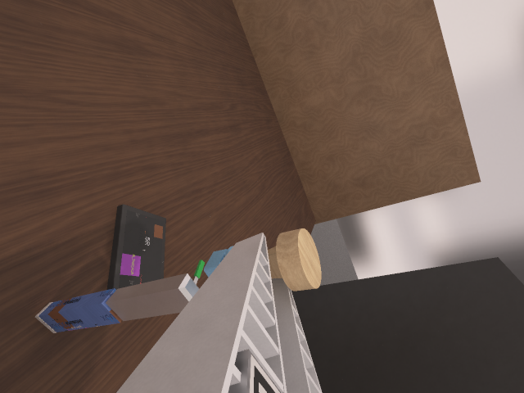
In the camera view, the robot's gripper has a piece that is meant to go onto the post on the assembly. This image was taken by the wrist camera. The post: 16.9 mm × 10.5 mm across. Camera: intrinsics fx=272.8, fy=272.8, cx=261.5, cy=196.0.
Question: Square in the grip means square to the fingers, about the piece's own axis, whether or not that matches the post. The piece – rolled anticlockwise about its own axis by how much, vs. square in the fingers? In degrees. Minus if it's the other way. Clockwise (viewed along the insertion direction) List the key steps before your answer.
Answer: Across its leading end, its midline runs from [208, 260] to [226, 286]
Square in the fingers, that would run from [208, 260] to [226, 286]
So it's rolled about 0°
Answer: 0
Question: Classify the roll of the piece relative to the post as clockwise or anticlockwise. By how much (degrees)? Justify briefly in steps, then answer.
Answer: Across its leading end, its midline runs from [208, 260] to [226, 286]
Matched to the post, that would run from [208, 259] to [226, 286]
So it's rolled about 1° anticlockwise
Answer: 1° anticlockwise
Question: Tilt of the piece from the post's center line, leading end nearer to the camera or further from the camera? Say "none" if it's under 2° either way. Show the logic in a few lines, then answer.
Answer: Leading end at [217, 273]
50 mm back along its center line: [298, 259]
If it were straight, that would be at [298, 256]
The difference has a component of 0.6 px nearer to the camera
At about 0.68 px/mm, that's 0.6 / 0.68 = 0.9 mm
Its rear end leans asin(0.9 / 50) = 1° that way, so its leading end points further from the camera
Answer: none
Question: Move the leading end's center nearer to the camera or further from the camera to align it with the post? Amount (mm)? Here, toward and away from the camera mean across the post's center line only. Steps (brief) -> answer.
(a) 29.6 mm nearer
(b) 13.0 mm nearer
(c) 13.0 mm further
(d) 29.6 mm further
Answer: Leading end at [217, 273], post at [194, 291]
Gap along the axis ≈ 7.2 mm
Pushed straight on, it lands at [207, 275]
Its miss has a component of 15.3 px further from the camera
Scale that way ≈ 1.18 px/mm
Offset = 15.3 / 1.18 = 13.0 mm
Answer: b
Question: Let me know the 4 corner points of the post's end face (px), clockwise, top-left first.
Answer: [190, 277], [203, 294], [198, 304], [184, 287]
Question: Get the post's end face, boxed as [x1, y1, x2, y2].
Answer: [184, 277, 203, 304]
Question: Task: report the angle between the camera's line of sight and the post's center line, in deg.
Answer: 49
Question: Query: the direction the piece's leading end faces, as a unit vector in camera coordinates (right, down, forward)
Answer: [-0.87, 0.26, 0.42]
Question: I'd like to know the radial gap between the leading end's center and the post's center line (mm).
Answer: 14.6
